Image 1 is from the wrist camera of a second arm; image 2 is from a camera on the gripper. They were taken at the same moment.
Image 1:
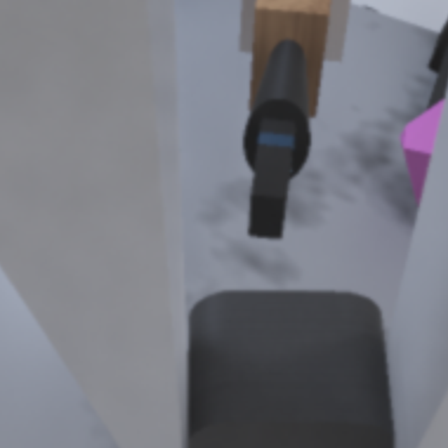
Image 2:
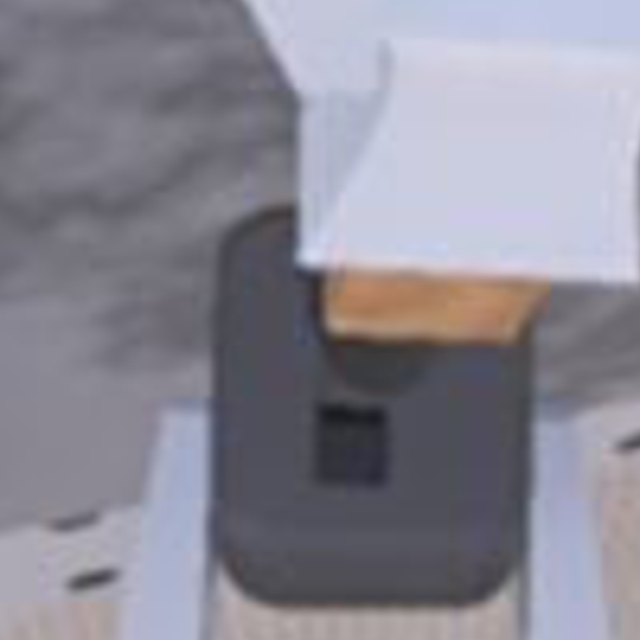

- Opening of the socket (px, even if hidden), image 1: (271, 329)
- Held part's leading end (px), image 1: (266, 218)
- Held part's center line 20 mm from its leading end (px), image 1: (281, 109)
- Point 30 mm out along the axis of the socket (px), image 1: (264, 148)
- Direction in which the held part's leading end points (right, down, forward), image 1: [-0.12, 0.85, -0.51]
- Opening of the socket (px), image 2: (351, 426)
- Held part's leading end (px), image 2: (351, 345)
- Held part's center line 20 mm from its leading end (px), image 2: (398, 236)
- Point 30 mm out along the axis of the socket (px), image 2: (352, 280)
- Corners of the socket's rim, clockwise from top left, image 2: (317, 368), (387, 369), (386, 484), (315, 483)
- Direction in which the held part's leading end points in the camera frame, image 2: [-0.16, 0.39, 0.91]
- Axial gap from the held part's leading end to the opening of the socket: 17.7 mm
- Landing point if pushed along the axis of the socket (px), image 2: (351, 425)
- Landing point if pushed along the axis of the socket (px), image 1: (270, 329)
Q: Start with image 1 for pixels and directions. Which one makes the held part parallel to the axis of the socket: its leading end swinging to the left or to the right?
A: Right
